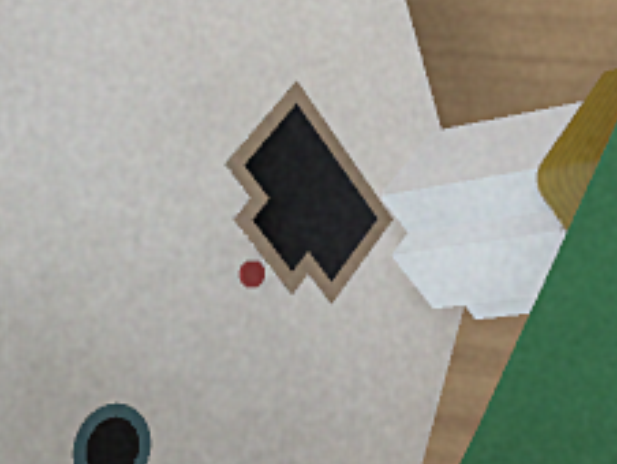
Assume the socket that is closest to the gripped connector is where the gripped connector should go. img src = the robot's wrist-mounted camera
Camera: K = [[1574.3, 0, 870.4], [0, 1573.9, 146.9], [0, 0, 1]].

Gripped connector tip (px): (450, 226)
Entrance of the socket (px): (313, 193)
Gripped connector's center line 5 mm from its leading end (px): (504, 218)
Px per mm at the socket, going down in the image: 13.3
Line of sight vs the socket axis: 45 deg
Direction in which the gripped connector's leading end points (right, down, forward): [-0.86, 0.14, 0.50]
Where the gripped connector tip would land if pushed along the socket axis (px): (281, 234)

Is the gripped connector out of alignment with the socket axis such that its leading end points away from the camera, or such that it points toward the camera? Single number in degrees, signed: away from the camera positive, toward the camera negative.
+4

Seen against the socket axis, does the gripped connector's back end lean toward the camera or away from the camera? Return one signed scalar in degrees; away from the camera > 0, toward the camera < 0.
-4

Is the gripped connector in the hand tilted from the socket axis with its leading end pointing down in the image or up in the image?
Down

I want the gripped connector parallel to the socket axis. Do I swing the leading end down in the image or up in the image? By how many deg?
5 deg up

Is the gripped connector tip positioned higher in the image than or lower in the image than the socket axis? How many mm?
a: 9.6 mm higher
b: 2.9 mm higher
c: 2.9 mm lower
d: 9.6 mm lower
c

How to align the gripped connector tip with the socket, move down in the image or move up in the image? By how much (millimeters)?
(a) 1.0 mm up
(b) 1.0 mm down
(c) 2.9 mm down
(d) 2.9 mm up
d

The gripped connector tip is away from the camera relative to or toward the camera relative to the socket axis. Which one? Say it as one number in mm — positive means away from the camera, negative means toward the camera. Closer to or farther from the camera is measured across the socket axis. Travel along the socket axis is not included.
-3.3

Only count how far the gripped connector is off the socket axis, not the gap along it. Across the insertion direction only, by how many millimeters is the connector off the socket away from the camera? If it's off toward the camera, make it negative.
-3.3 mm
